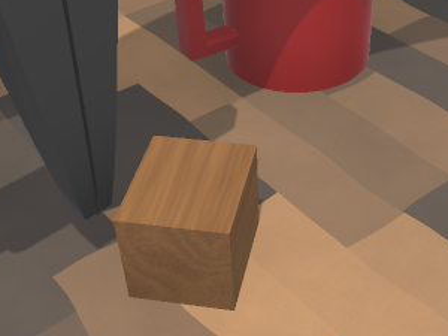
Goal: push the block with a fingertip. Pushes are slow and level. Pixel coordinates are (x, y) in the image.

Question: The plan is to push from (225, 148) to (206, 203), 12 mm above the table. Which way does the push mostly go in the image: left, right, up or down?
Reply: down

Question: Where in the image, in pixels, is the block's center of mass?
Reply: (193, 221)

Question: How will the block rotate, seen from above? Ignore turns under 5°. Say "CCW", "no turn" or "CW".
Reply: no turn
